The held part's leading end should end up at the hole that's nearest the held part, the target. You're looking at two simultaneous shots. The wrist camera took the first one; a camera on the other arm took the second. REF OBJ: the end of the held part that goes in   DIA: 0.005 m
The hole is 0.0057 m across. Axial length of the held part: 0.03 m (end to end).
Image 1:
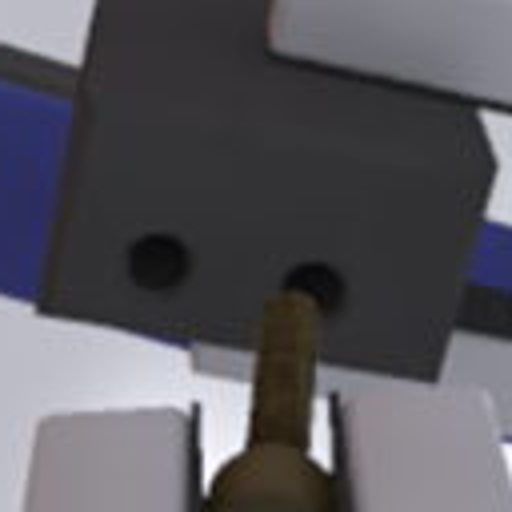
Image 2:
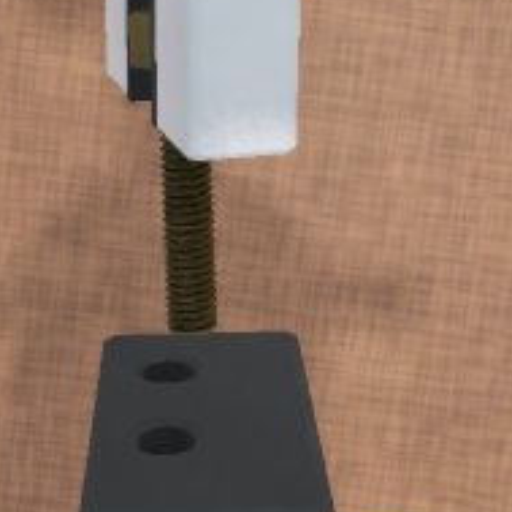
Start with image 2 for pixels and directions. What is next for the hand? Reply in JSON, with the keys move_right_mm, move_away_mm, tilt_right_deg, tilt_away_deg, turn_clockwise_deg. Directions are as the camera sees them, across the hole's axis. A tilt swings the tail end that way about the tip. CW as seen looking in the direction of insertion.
{"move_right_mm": -2.7, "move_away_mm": -3.1, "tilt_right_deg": 1, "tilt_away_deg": -5, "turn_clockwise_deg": 0}
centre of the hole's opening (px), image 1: (312, 294)
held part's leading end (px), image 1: (290, 316)
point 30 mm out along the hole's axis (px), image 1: (336, 498)
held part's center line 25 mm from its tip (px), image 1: (272, 500)
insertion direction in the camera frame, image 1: [-0.10, -0.25, 0.96]
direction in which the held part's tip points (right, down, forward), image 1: [-0.01, -0.25, 0.97]
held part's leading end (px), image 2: (192, 328)
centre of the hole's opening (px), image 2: (166, 435)
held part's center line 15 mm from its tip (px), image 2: (186, 175)
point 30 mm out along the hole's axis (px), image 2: (160, 132)
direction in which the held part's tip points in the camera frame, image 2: [0.02, 0.98, 0.21]
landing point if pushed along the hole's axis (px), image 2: (193, 417)
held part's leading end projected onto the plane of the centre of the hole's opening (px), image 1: (285, 261)
